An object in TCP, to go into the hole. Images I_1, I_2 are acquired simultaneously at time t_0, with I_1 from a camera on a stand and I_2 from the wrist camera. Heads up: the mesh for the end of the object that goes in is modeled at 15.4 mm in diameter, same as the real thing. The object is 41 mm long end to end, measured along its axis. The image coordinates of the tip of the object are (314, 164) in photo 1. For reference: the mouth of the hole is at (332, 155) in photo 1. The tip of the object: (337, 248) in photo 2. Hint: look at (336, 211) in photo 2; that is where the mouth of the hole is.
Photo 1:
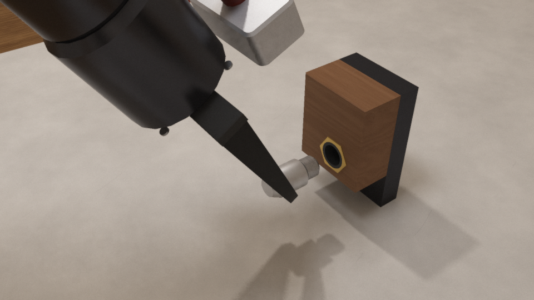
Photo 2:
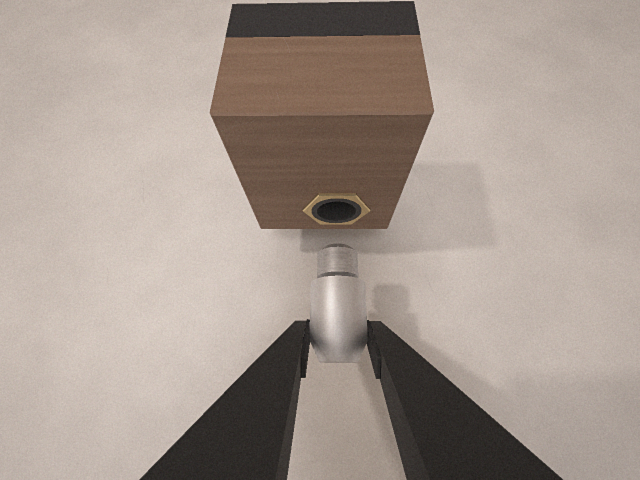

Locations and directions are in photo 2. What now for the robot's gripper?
It's lined up and straight, so guide it straight in.
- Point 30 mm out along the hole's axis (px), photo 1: (299, 171)
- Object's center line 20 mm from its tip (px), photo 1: (292, 175)
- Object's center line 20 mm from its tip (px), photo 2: (338, 299)
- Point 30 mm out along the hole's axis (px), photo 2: (337, 282)
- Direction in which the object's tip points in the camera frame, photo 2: [0.01, -0.91, 0.41]
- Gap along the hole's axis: 16.6 mm
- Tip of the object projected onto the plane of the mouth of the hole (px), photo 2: (337, 211)
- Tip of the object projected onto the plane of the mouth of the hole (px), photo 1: (332, 155)
